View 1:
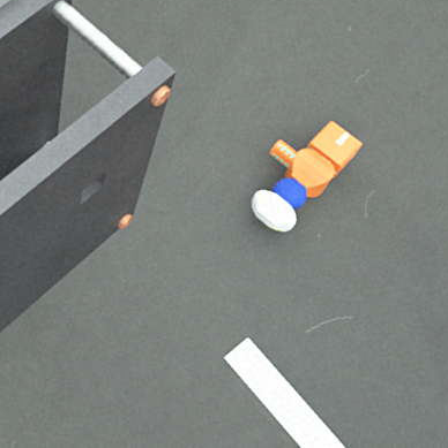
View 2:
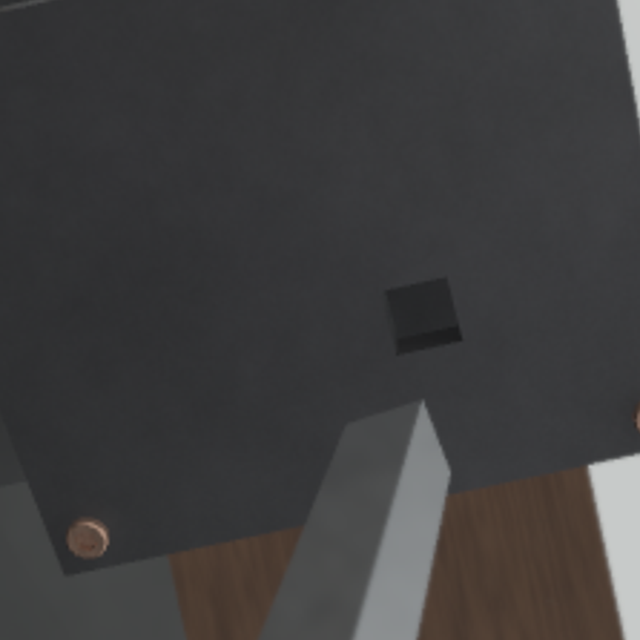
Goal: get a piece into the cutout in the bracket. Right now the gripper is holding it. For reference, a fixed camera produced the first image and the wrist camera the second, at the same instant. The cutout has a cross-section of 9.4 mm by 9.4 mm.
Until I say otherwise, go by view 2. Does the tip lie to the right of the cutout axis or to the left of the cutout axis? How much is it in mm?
Left, 1.6 mm
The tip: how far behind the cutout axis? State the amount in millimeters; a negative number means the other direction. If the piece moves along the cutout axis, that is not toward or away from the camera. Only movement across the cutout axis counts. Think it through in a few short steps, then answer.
View 2: tip at [398, 448], cutout at [421, 316]
View 1: tip at [233, 350], cutout at [93, 188]
Let g be the gap along the axis, d the offset away from view 2's camera, and s the offset to the right in view 2
s ≈ -1.6 mm
In view 2 it looks 13.4 mm out along the axis: 0.32 g + 0.95 d + 0.01 s = 13.4
In view 1 it looks 56.0 mm out along the axis: 0.97 g + 0.17 d - 0.2 s = 56.0
Solving: g = 58.4 mm, d = -5.5 mm
=> -5.5
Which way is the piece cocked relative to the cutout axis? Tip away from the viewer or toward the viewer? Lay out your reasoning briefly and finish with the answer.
Tip at [398, 448]
30 mm back along its center line: [362, 568]
If it were straight, that would be at [387, 589]
The difference has a component of 18.5 px toward the viewer
At about 10.44 px/mm, that's 18.5 / 10.44 = 1.8 mm
Its rear end leans asin(1.8 / 30) = 3° that way, so its tip points away from the viewer
=> Away
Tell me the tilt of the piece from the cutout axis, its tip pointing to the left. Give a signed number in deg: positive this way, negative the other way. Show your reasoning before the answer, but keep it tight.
Tip at [398, 448]
30 mm back along its center line: [362, 568]
If it were straight, that would be at [387, 589]
The difference has a component of 26.1 px to the left
At about 11.9 px/mm, that's 26.1 / 11.9 = 2.2 mm
Its rear end leans asin(2.2 / 30) = 4° that way, so its tip points to the right
=> -4
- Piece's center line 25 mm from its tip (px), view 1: [301, 428]
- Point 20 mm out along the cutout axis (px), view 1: [143, 235]
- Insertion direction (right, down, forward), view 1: [-0.67, -0.65, 0.36]
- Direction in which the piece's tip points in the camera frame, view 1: [-0.61, -0.72, 0.34]
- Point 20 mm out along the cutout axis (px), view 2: [418, 368]
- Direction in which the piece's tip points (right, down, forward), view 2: [0.02, -0.39, 0.92]
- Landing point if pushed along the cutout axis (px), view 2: [412, 274]
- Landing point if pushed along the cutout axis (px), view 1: [78, 200]
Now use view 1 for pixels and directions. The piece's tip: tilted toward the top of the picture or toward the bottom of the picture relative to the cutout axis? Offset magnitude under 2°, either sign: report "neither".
Up
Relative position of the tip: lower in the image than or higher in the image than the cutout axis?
Lower
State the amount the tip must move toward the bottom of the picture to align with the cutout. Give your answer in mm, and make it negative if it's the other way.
-5.5
